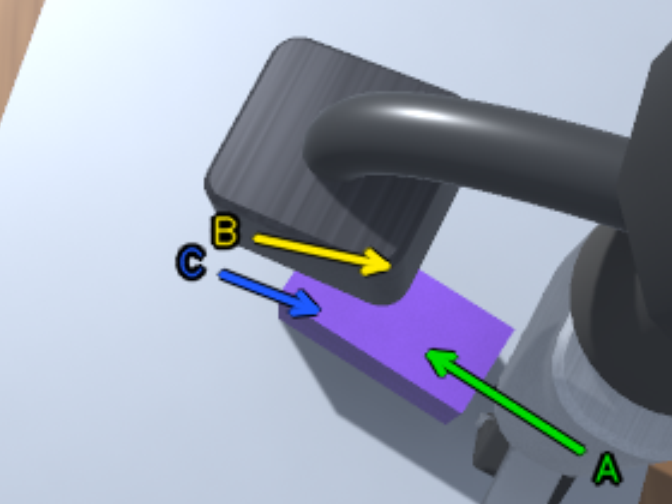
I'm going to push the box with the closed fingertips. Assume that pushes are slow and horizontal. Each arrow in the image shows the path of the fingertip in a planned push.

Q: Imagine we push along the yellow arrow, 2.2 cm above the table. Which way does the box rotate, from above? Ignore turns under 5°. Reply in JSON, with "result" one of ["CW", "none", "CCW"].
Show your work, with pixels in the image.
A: The push goes from (257, 238) to (385, 265).
In the image, it goes mostly right.
The center of mass is at (390, 323). Projected to the push's height, it's at (392, 319).
The push's line passes above the center of mass.
Pushing right, above the center of mass, turns it clockwise.
Answer: {"result": "CW"}
